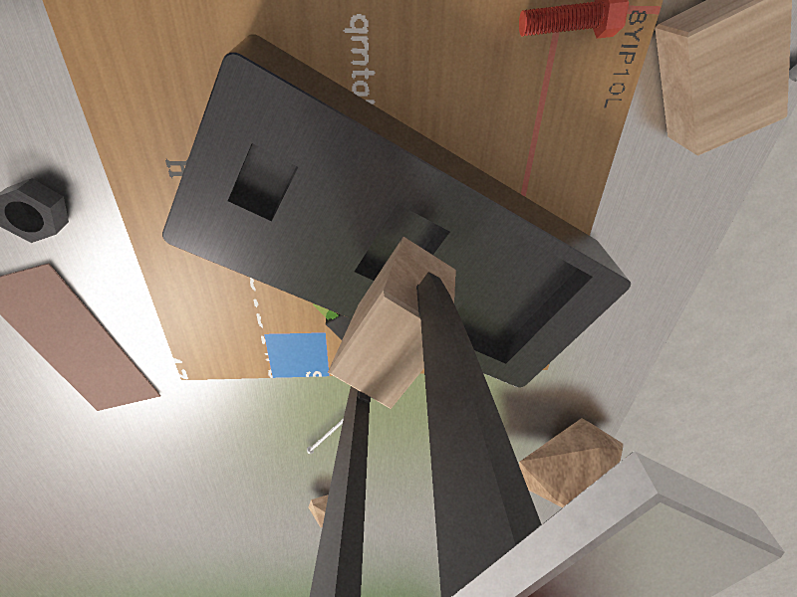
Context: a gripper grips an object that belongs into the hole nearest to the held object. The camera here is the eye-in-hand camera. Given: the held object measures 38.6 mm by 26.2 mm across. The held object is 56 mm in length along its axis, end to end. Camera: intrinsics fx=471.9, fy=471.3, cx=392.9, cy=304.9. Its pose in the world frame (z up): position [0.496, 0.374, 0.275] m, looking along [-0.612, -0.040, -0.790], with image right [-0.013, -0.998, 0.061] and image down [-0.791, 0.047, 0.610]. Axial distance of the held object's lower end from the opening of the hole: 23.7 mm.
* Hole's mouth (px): [400, 252]
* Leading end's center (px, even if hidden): [405, 286]
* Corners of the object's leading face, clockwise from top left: [404, 239], [451, 269], [406, 329], [362, 302]
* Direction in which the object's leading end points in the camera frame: [0.14, -0.44, 0.89]
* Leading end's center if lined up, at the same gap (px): [404, 280]
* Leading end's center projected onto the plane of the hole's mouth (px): [401, 258]
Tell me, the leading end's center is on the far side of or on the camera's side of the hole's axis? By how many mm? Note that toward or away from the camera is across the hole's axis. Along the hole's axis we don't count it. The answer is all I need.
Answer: Far side, 3 mm
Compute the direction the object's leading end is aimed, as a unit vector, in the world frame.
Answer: [-0.19, -0.19, -0.96]
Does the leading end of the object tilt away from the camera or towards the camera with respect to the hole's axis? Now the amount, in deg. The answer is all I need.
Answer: Away, 13°
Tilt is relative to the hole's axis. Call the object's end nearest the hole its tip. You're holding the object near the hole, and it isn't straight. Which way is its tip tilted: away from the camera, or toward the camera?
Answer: away
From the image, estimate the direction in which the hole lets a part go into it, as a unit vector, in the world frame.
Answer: [0.00, 0.00, -1.00]
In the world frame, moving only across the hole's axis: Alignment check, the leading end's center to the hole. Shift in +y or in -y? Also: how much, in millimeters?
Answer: 0 mm
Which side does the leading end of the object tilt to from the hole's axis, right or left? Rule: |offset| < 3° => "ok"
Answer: Right
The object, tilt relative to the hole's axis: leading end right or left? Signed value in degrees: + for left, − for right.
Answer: -10
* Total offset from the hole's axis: 3 mm
